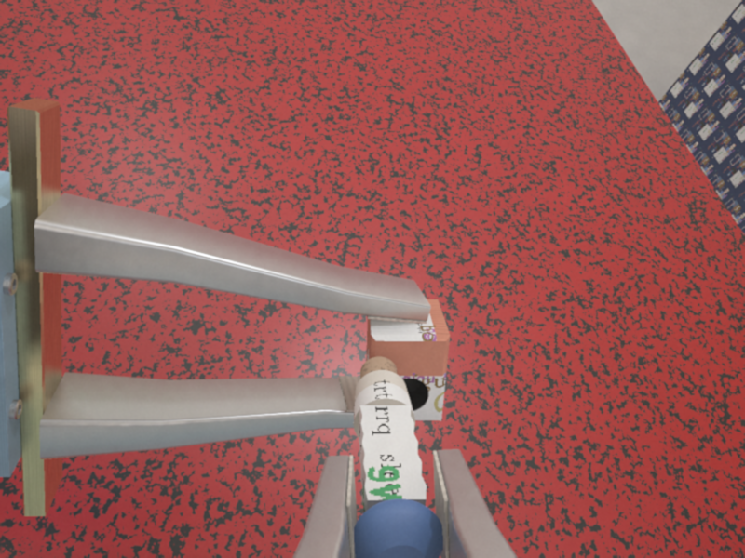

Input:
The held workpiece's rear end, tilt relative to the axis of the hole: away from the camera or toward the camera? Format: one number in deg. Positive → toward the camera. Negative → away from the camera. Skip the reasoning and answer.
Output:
-1
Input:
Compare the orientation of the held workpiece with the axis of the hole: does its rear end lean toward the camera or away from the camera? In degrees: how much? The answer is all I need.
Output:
Away, 1 deg
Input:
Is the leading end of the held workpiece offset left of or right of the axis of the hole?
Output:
Left
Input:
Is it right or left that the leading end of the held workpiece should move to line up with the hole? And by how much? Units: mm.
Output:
Right, 7.2 mm
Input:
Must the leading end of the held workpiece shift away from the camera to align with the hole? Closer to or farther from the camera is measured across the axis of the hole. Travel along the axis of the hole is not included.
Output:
Yes
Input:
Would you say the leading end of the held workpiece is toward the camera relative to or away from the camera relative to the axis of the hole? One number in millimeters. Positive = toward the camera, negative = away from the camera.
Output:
+9.5
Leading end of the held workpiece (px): [378, 371]
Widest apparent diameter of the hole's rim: 39 px
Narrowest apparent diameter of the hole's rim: 32 px
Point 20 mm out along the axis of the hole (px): [417, 444]
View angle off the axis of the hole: 36 deg
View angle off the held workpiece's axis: 35 deg
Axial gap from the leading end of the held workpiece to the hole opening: 0.7 mm
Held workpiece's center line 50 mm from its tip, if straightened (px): [392, 519]
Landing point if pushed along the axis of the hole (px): [378, 369]
